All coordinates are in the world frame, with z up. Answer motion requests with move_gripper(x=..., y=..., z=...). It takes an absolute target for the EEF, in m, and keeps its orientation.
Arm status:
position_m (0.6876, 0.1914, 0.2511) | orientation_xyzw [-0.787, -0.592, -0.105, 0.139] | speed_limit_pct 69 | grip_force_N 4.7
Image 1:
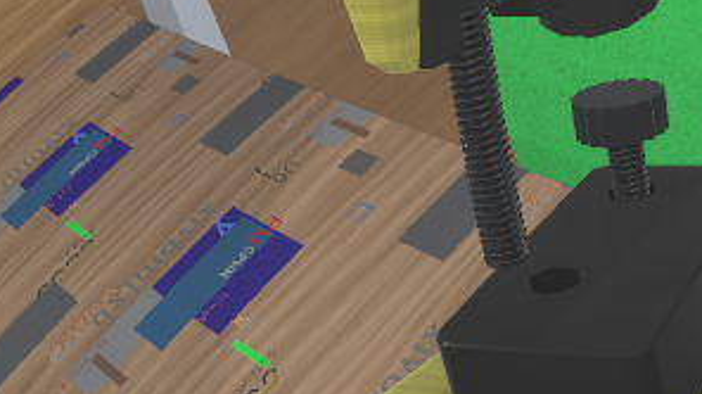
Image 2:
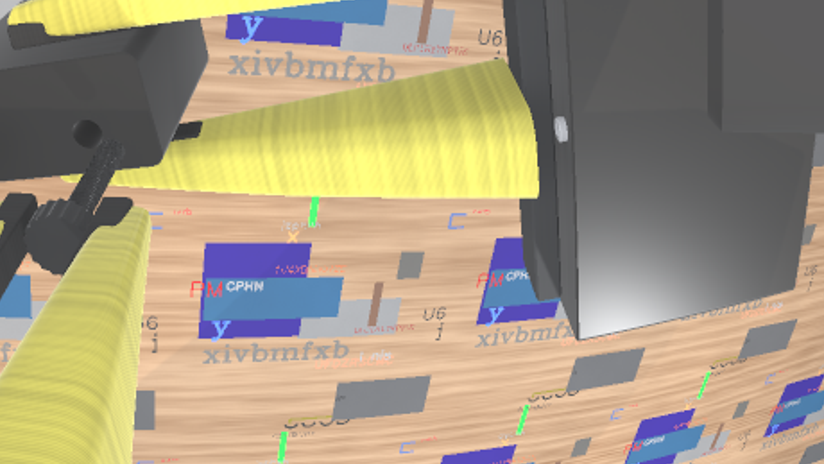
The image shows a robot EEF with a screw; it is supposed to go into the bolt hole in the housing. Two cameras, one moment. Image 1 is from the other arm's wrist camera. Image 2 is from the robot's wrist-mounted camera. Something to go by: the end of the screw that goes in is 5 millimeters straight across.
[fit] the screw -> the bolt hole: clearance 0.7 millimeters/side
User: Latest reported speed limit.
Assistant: 69%
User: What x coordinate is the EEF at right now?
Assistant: 0.6876
